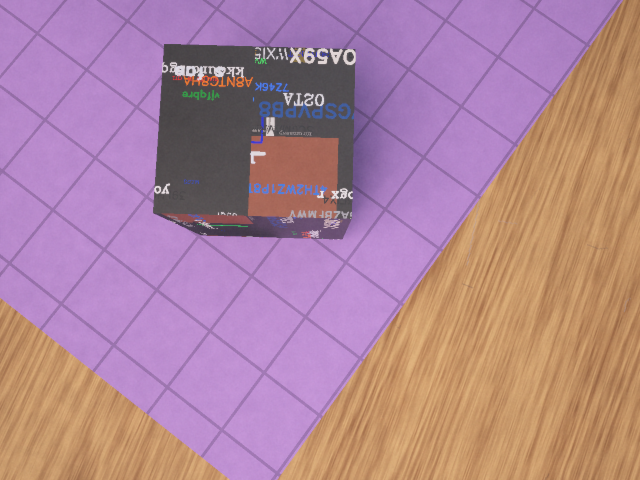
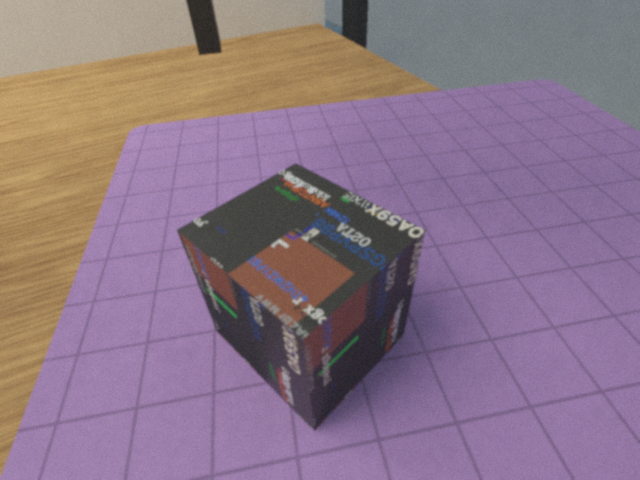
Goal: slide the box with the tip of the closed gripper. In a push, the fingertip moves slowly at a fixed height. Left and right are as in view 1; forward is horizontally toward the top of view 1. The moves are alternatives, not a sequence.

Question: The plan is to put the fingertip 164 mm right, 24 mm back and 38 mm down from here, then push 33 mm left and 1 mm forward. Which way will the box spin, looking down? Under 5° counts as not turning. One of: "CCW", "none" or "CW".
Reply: CCW

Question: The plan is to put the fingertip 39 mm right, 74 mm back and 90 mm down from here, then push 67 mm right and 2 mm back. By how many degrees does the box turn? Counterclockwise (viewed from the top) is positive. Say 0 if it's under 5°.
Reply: 47

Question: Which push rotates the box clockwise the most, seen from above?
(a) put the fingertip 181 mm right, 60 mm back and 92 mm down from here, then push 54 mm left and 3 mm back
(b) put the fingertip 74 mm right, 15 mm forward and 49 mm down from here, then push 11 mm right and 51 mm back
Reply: (a)

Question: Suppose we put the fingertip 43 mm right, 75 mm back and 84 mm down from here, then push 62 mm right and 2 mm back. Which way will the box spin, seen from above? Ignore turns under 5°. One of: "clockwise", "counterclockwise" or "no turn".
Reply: counterclockwise

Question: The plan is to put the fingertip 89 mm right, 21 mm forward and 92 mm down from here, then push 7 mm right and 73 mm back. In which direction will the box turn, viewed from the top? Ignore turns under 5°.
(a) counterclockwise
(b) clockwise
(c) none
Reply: a

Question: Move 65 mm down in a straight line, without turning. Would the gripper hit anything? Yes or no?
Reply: No
